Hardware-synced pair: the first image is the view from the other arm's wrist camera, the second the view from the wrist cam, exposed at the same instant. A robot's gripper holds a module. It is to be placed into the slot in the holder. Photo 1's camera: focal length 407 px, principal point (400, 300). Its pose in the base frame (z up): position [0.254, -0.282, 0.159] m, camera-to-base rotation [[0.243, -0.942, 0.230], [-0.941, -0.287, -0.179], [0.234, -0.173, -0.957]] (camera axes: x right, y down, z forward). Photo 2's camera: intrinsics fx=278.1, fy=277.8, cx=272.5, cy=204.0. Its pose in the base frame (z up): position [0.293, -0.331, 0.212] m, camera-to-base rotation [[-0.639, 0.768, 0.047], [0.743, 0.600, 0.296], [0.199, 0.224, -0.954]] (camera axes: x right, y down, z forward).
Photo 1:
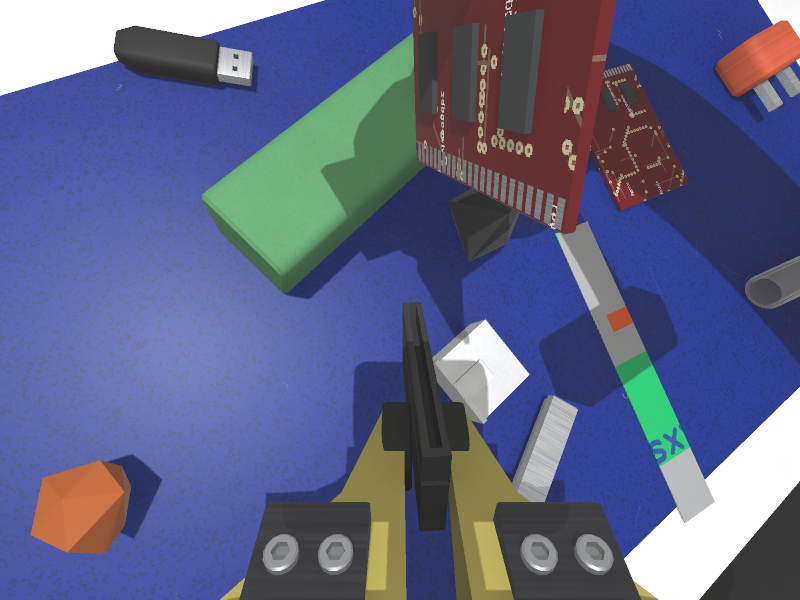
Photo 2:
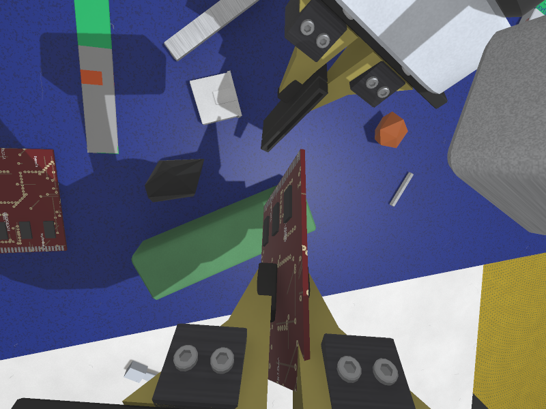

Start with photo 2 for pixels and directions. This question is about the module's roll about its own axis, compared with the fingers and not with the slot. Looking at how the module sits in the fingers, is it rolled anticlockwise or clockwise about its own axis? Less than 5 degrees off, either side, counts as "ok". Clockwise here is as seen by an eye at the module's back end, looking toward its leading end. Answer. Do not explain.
clockwise
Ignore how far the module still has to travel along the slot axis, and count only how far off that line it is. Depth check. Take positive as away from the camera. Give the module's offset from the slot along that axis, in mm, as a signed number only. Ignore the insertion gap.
-8.2
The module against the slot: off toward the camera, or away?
toward the camera
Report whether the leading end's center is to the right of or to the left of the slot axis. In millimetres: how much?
left, 2.9 mm
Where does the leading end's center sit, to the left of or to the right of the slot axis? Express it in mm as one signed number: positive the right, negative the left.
-2.9
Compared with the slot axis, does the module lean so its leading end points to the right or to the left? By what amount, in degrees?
left, 2 degrees
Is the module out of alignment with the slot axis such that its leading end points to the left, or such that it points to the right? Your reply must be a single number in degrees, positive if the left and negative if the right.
+2
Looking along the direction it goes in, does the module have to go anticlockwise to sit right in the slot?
No
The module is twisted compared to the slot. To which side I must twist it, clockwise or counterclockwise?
Clockwise
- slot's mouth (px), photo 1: (421, 359)
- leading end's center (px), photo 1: (472, 186)
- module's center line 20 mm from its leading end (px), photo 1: (478, 41)
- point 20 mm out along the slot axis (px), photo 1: (423, 280)
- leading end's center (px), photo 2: (280, 182)
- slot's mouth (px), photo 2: (290, 125)
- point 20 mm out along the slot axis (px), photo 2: (288, 156)
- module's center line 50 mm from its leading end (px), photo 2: (278, 311)
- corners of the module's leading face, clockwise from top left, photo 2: (300, 149), (304, 149), (267, 206), (264, 205)
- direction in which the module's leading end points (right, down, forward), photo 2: [0.03, -0.89, 0.45]
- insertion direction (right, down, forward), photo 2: [0.06, -0.88, 0.48]
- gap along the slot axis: 39.9 mm
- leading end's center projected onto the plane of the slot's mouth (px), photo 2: (284, 112)
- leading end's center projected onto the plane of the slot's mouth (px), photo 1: (456, 374)
